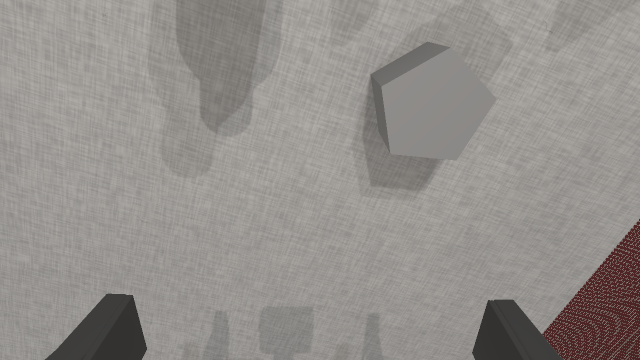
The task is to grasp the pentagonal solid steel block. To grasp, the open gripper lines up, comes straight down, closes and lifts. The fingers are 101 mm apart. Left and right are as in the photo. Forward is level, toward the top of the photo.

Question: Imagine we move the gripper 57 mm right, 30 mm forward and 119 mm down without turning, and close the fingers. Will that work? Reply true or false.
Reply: true

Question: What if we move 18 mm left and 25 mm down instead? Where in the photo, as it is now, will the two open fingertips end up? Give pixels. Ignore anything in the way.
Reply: (124, 267) and (402, 271)

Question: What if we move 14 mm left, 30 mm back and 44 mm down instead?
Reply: (168, 293) and (393, 296)

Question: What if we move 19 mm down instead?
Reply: (168, 277) and (457, 282)
